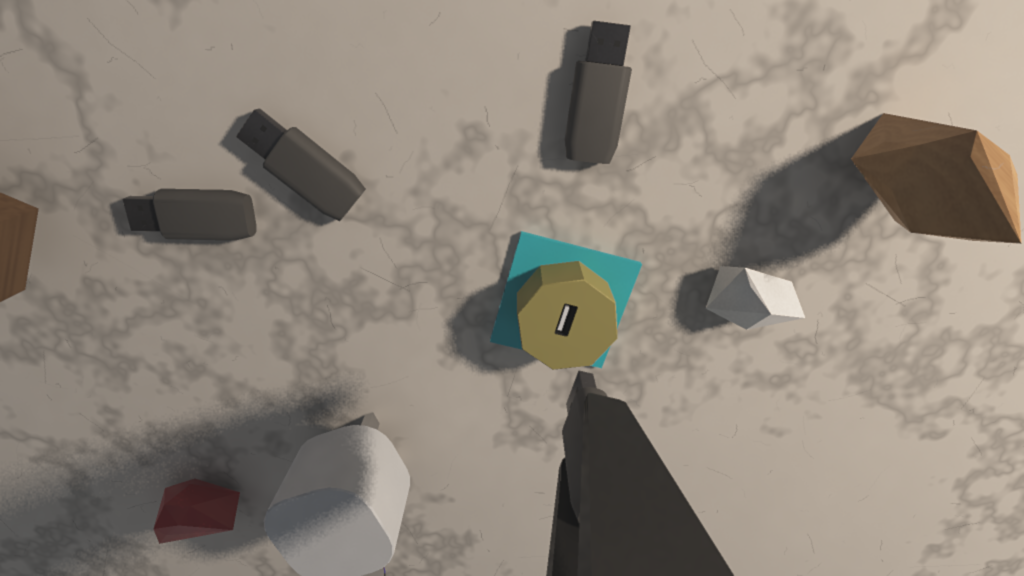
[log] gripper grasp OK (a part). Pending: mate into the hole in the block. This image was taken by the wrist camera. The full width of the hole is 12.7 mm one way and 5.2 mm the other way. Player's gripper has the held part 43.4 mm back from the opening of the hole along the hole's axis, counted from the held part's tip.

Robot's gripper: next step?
It's lined up and straight, so slide it straight in.
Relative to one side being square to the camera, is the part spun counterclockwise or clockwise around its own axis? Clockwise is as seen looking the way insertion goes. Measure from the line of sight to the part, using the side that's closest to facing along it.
Clockwise
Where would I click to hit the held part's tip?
(579, 388)
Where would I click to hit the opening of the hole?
(566, 320)
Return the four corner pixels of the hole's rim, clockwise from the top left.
(564, 303), (578, 306), (567, 337), (553, 333)
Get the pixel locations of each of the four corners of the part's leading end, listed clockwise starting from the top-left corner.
(578, 369), (593, 373), (580, 407), (565, 404)
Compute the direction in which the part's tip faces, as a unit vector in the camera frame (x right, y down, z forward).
[0.00, -0.40, 0.92]
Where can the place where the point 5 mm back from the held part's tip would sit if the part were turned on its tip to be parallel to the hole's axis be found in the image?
(581, 399)
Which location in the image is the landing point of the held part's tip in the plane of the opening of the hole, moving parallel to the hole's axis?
(566, 319)
